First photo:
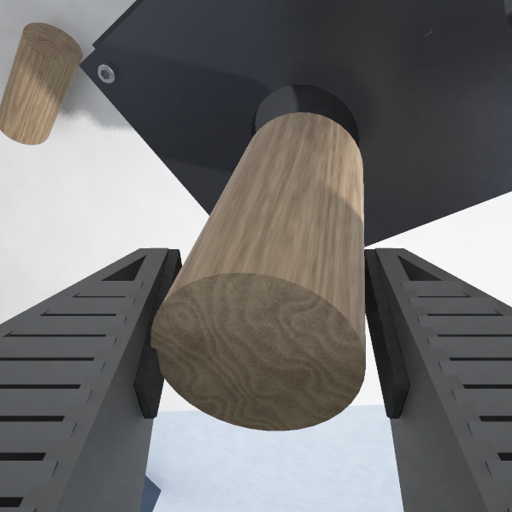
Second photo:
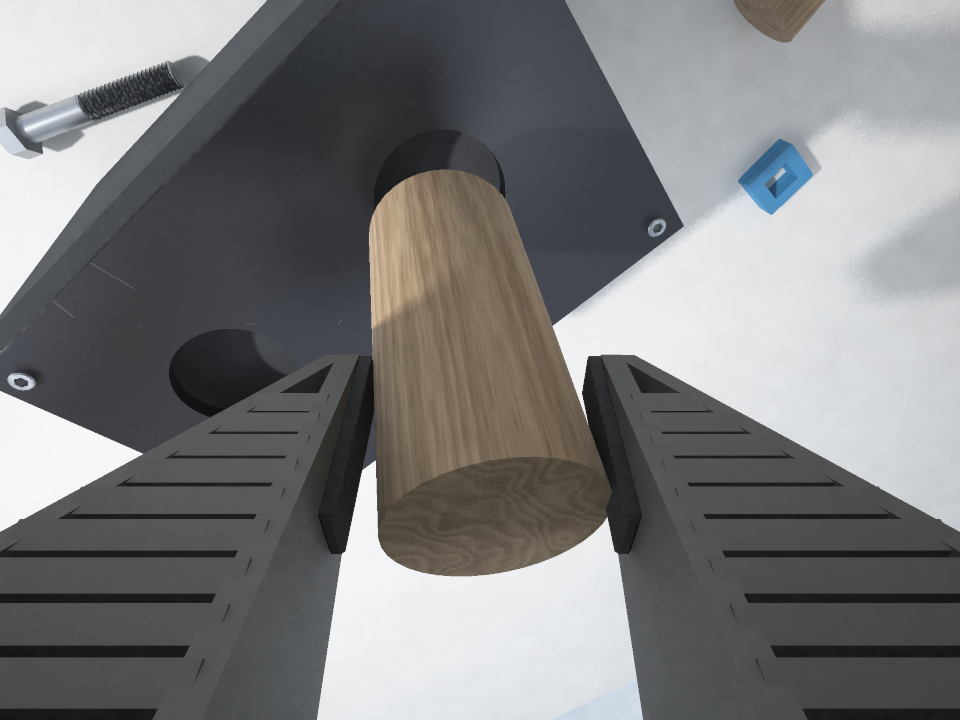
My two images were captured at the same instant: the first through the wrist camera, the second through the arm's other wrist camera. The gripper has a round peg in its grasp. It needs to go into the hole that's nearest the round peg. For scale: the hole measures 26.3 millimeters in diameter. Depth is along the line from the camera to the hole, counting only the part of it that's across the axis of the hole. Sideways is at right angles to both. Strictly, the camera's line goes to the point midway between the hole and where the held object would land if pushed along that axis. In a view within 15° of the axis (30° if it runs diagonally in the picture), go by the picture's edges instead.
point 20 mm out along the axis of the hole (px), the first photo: (284, 183)
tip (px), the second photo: (442, 237)
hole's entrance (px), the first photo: (303, 139)
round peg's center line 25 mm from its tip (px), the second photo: (461, 335)
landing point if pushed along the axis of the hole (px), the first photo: (315, 138)

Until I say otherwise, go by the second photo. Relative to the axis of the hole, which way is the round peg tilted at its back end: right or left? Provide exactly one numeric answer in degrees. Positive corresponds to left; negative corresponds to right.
+8

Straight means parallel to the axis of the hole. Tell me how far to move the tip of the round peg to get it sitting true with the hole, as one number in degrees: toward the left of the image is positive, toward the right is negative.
8°
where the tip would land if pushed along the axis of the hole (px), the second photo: (427, 202)
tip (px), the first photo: (302, 171)
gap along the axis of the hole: 15.5 mm
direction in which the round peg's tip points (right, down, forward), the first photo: [0.15, -0.54, 0.83]
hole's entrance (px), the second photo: (441, 198)
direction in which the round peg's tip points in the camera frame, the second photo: [-0.15, -0.71, 0.68]
